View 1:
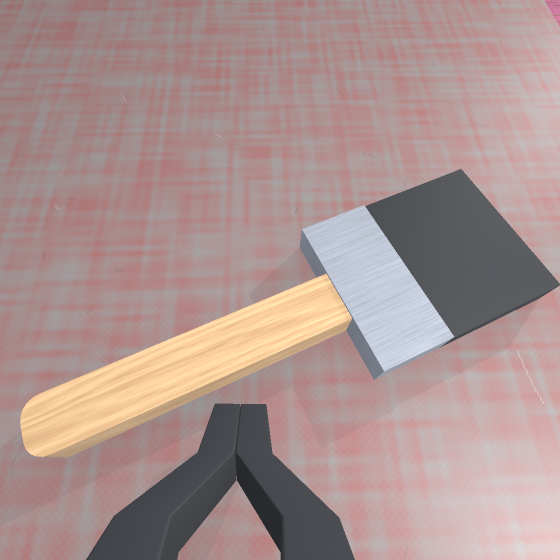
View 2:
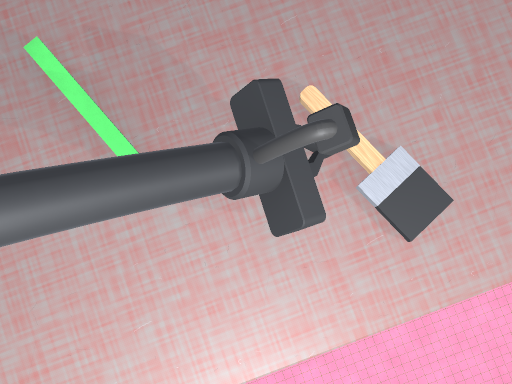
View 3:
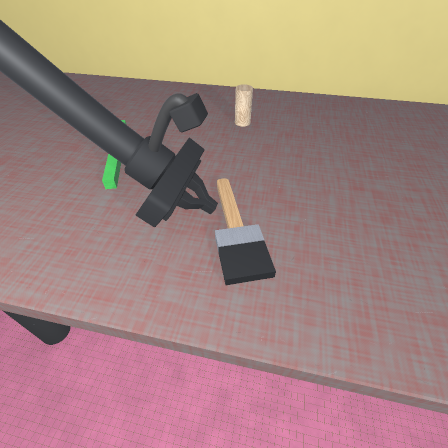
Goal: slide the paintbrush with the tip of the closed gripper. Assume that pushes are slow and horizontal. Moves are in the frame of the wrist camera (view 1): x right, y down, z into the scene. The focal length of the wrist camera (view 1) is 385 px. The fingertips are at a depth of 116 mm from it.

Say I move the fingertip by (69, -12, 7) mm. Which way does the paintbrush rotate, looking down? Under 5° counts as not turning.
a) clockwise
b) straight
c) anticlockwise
b

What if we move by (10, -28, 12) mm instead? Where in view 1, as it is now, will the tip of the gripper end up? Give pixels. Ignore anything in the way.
(275, 320)
